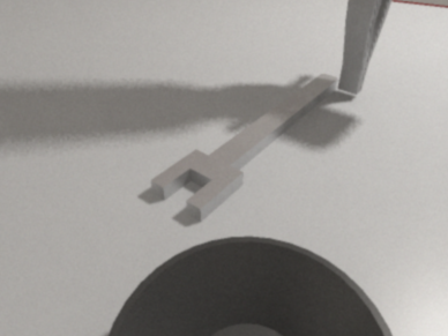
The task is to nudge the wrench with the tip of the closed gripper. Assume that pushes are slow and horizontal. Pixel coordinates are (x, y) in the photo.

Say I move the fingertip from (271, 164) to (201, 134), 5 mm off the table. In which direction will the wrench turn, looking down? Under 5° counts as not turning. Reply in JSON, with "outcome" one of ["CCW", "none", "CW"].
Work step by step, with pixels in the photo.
In the photo, it goes mostly left.
The center of mass is at (264, 130).
The push's line passes below the center of mass.
Pushing left, below the center of mass, turns it clockwise.
Answer: {"outcome": "CW"}
